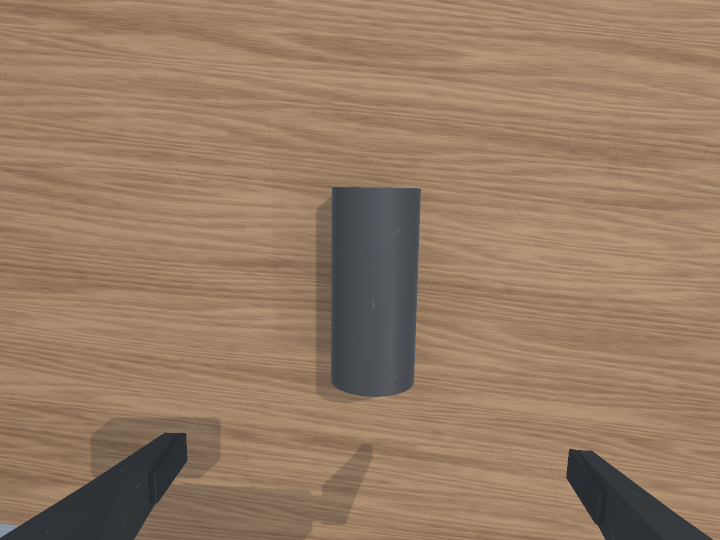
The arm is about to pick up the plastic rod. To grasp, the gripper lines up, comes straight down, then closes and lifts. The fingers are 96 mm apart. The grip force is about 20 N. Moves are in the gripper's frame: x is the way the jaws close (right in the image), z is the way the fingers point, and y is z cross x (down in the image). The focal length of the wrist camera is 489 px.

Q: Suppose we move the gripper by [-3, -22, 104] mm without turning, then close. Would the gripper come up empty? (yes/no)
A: yes

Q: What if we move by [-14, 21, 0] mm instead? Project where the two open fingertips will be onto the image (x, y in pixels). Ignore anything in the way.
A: [137, 518] and [503, 536]

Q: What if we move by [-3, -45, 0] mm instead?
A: [167, 274] and [571, 286]

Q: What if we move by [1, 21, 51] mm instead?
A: [246, 426] and [512, 437]

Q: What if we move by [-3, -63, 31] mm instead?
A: [210, 197] and [537, 204]

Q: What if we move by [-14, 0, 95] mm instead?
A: [238, 334] and [454, 341]
